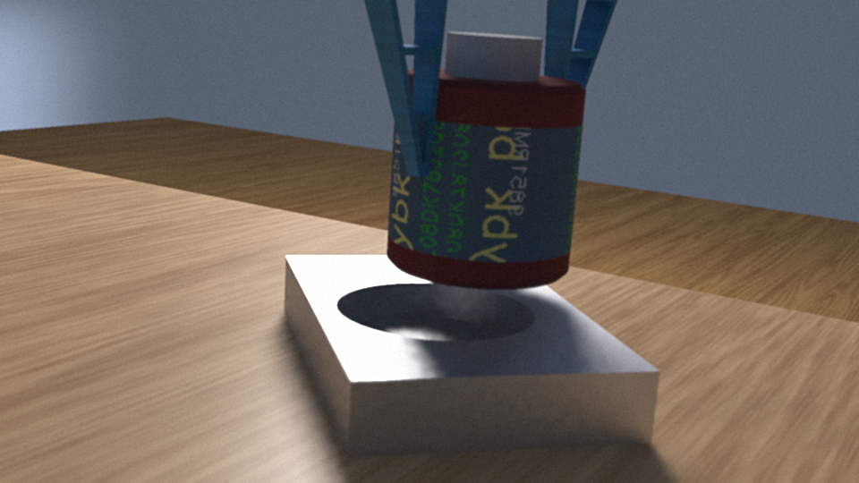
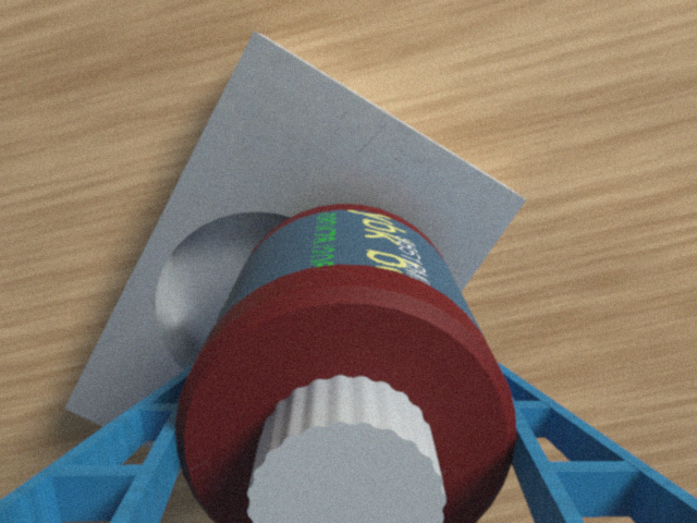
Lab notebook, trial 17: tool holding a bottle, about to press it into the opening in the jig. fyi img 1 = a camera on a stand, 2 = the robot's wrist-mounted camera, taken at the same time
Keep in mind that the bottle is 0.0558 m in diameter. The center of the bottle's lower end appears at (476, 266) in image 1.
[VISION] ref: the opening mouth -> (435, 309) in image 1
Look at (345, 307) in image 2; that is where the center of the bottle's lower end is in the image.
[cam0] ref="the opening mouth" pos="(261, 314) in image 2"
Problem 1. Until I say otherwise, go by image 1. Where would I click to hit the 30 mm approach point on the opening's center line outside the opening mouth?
(442, 207)

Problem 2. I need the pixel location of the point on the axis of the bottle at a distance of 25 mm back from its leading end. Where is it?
(483, 186)

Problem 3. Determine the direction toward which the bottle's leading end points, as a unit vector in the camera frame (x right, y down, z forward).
[-0.07, 0.97, 0.22]

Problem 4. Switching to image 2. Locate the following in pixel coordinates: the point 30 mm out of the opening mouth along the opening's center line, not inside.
(242, 369)

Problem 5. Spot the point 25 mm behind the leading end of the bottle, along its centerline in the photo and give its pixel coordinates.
(345, 354)

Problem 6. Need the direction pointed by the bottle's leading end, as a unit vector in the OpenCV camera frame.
[-0.01, -0.32, 0.95]

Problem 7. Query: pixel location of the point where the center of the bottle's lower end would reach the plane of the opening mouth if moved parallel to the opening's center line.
(345, 295)

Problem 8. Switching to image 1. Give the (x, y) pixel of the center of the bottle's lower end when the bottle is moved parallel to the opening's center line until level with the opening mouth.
(474, 292)

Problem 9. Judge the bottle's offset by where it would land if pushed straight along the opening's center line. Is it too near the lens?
No
